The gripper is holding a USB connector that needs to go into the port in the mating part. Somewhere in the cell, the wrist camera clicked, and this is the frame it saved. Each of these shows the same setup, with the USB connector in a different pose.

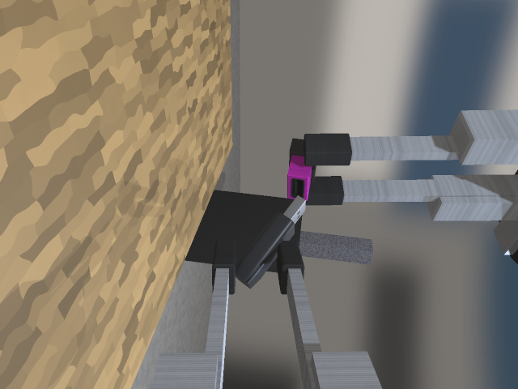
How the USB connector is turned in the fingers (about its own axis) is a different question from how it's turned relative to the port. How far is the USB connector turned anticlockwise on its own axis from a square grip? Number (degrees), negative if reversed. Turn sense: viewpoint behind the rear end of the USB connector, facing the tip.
9.7
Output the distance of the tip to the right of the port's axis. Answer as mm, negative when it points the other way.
3.2

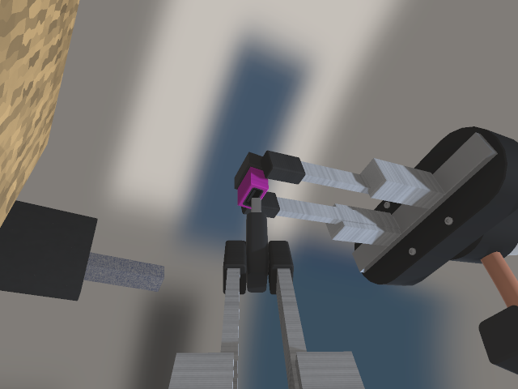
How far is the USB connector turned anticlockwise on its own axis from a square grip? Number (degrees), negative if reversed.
0.0
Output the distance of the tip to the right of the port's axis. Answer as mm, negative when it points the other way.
1.3

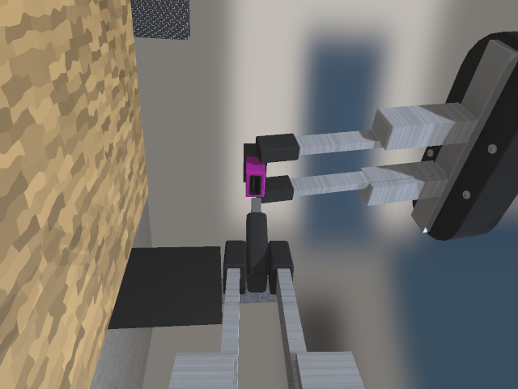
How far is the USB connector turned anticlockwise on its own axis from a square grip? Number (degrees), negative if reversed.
0.0
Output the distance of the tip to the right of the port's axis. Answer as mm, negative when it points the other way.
0.0

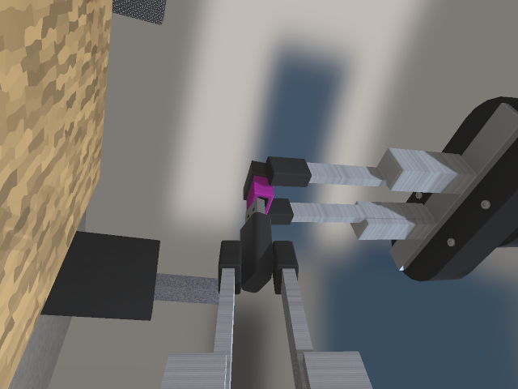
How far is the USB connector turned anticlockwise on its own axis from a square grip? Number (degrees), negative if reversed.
-26.9
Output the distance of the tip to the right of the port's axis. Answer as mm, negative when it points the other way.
-2.5

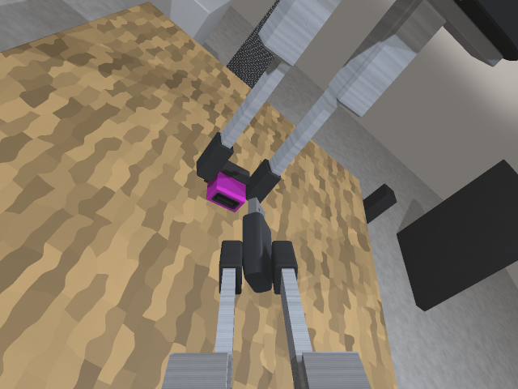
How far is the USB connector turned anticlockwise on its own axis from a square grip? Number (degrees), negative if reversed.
23.3
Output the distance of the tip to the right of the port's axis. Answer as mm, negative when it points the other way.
15.3

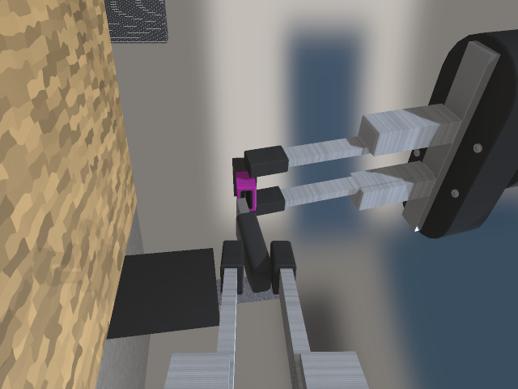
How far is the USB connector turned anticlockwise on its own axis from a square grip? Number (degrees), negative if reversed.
0.0
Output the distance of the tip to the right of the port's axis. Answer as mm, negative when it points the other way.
-3.3

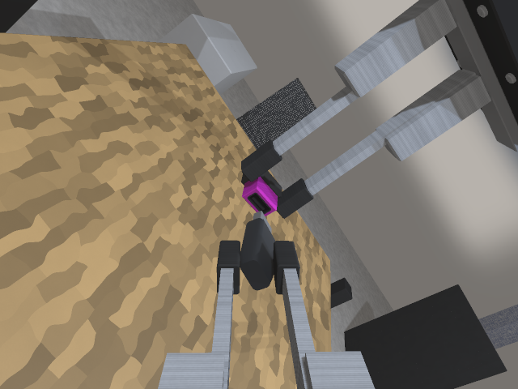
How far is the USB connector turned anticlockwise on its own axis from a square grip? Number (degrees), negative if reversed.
28.5
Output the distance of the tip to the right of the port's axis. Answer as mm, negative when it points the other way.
3.0

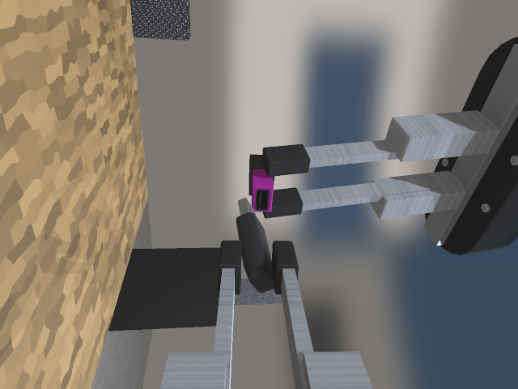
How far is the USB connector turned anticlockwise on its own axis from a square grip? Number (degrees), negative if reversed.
24.0
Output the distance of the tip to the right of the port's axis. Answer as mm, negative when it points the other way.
-7.9
